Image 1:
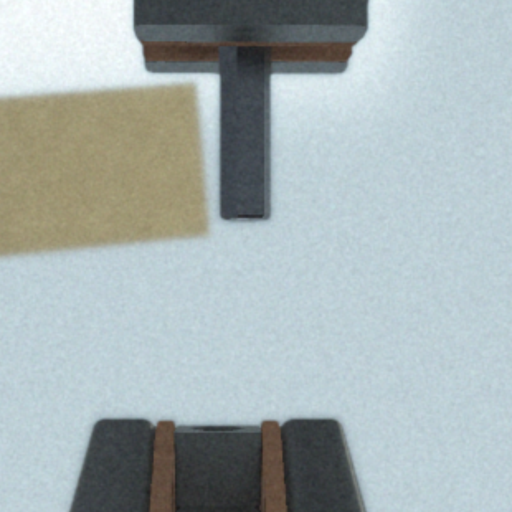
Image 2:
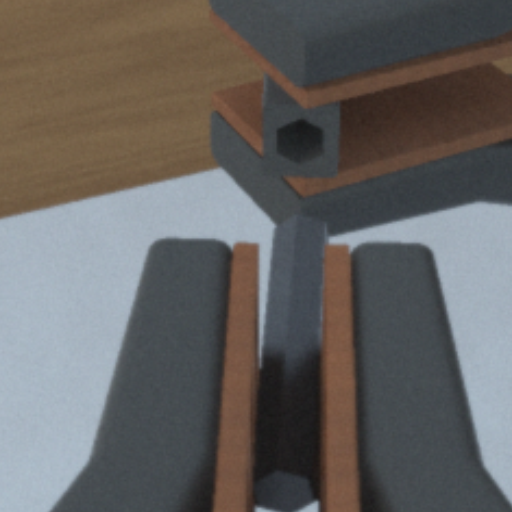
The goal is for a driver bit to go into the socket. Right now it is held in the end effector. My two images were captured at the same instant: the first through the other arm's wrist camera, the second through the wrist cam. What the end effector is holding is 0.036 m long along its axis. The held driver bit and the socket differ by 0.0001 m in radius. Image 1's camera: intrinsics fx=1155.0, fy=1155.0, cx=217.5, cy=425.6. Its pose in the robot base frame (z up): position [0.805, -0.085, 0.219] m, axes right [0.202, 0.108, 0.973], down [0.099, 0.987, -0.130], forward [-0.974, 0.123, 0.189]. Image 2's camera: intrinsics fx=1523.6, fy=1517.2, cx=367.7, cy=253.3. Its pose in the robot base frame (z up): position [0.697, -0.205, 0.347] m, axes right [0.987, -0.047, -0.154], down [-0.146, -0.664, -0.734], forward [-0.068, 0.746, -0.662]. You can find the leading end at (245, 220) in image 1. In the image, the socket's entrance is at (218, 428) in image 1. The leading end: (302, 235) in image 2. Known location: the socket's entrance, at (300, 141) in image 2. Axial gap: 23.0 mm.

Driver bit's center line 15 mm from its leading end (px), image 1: (245, 81)
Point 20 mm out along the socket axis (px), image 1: (218, 248)
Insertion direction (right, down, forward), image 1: [0.00, 0.99, 0.10]
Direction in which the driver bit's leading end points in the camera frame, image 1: [0.00, 1.00, 0.07]
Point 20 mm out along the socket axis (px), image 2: (299, 243)
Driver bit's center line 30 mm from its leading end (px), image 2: (287, 441)
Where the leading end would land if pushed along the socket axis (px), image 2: (303, 118)
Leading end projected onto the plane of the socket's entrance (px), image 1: (245, 428)
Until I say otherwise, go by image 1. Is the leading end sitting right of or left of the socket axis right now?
Right
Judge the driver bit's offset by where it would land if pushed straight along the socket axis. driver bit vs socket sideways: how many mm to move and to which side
3.0 mm, left
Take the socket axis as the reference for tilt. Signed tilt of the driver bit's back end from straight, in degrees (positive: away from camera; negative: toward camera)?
+2°
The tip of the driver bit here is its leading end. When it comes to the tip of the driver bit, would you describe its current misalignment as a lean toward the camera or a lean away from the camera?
Toward
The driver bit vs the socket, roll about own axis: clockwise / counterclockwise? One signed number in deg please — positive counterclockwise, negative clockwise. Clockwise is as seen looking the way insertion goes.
11
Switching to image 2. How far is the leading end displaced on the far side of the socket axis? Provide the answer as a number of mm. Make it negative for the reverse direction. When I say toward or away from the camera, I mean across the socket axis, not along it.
-3.0
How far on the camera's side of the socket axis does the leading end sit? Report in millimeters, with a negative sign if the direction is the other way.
3.0
